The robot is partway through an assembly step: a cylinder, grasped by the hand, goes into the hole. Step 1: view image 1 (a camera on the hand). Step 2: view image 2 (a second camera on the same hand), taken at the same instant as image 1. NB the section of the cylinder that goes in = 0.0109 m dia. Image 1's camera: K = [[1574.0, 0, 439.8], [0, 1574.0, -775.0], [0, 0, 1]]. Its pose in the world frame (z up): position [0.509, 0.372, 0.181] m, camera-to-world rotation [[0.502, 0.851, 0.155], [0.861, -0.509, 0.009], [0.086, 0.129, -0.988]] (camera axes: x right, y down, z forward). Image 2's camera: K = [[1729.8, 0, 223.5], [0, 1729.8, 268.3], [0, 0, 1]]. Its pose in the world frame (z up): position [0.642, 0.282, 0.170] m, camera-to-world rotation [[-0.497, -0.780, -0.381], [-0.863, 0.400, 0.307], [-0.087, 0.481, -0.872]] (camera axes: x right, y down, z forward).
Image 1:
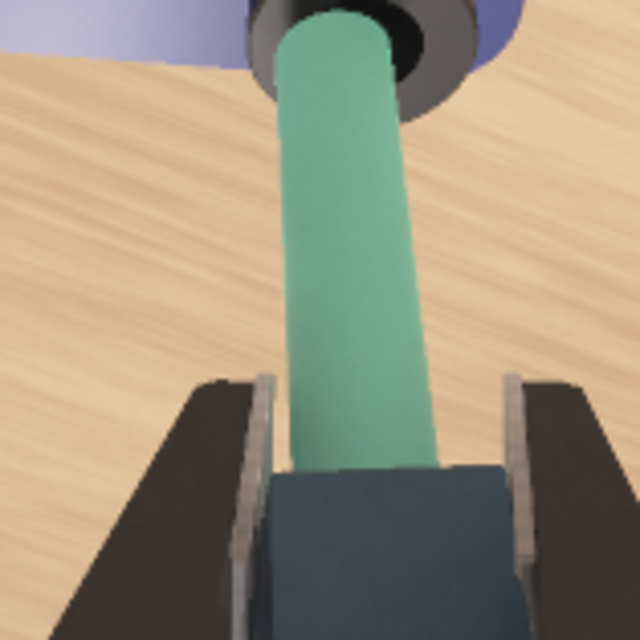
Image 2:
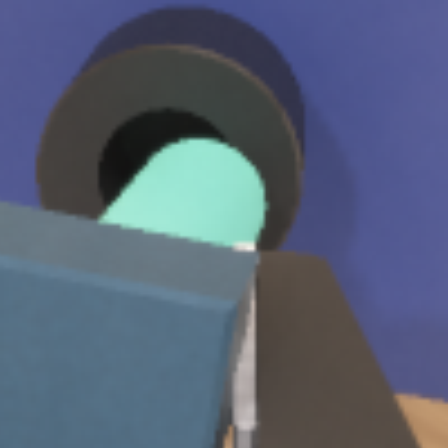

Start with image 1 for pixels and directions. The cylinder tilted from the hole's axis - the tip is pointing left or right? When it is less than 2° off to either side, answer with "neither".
left
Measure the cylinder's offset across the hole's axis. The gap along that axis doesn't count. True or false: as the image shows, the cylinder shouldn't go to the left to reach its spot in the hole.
True
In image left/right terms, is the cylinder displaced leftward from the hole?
Yes
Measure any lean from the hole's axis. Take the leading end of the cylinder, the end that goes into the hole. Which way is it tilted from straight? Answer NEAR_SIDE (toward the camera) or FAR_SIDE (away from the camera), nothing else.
NEAR_SIDE
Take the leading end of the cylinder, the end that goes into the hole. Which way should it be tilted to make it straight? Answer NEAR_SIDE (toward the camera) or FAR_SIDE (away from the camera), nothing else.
FAR_SIDE
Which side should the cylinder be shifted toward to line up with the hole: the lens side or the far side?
the far side
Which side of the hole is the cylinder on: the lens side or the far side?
the lens side
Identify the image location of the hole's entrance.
(362, 46)
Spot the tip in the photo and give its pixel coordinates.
(332, 48)
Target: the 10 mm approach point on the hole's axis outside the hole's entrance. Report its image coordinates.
(363, 136)
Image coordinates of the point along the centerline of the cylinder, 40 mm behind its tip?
(369, 520)
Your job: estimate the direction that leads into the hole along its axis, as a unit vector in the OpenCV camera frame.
[-0.06, -0.32, 0.94]
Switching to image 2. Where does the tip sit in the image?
(201, 201)
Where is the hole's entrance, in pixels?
(168, 178)
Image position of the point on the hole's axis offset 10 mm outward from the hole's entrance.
(157, 209)
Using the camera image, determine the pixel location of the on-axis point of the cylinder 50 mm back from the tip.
(73, 401)
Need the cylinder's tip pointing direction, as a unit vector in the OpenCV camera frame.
[0.13, -0.26, 0.96]
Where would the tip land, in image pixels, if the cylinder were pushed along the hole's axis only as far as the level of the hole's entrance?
(202, 196)
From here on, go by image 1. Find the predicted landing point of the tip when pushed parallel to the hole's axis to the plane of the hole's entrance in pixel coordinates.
(332, 34)
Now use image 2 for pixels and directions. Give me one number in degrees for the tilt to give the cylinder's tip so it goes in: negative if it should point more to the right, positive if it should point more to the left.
+5°
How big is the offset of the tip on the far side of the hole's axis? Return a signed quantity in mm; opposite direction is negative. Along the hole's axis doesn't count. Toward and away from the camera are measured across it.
0.7
